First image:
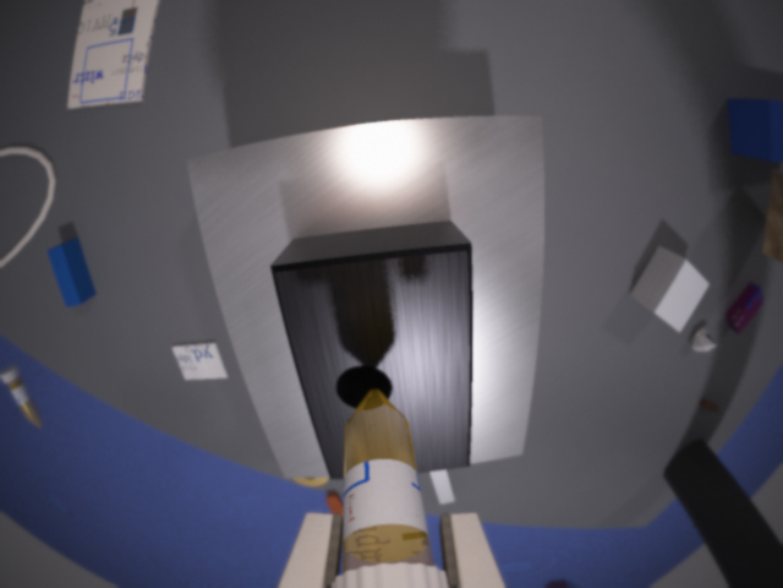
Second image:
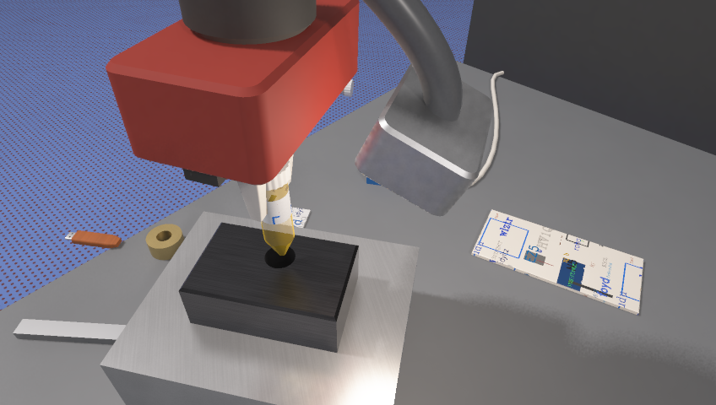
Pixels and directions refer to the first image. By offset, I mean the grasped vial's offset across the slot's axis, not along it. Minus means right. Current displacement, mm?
-3.2 mm

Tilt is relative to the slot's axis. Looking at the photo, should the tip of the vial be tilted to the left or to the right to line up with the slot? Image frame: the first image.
To the right.

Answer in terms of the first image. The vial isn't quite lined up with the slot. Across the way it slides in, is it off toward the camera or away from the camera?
toward

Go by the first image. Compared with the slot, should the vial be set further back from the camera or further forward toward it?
Further back
